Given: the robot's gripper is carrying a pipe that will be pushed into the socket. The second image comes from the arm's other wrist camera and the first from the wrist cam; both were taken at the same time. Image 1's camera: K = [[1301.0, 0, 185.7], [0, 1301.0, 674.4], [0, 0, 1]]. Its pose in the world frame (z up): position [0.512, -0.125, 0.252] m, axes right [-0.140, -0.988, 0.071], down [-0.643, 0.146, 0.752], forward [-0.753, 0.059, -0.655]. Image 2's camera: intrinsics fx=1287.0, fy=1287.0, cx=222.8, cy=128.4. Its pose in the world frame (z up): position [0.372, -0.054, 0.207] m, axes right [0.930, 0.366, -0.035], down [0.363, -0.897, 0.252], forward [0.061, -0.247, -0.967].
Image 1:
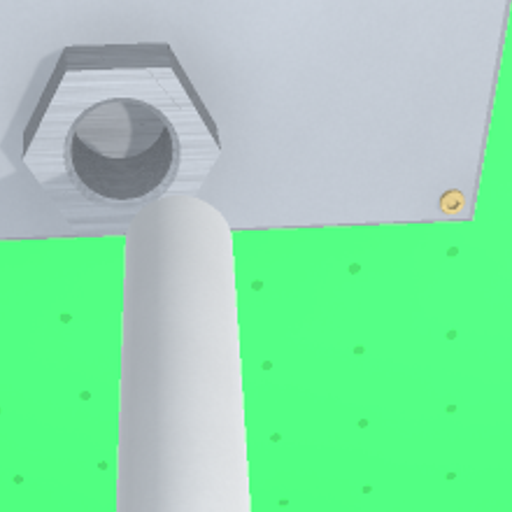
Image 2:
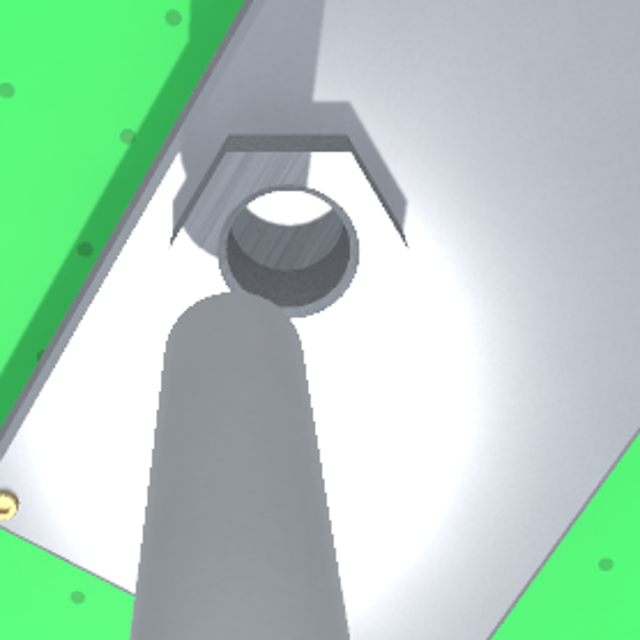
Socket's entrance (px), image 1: (122, 155)
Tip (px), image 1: (178, 245)
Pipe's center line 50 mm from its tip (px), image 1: (181, 431)
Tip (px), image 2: (233, 358)
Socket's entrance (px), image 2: (288, 252)
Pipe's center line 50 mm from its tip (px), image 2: (238, 566)
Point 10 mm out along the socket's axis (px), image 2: (289, 277)
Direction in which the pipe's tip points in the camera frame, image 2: [0.00, -0.21, 0.98]
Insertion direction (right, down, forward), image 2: [0.04, -0.25, 0.97]
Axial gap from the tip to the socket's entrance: 24.4 mm
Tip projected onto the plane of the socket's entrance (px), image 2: (238, 287)
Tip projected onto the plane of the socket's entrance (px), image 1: (169, 173)

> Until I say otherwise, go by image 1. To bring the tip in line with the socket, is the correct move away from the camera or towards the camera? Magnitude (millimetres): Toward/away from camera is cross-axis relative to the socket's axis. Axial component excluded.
Towards, 4.2 mm

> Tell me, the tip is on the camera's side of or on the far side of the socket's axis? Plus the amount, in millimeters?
Far side, 4.2 mm

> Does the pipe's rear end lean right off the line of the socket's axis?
No

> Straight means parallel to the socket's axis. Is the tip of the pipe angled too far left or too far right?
Too far right
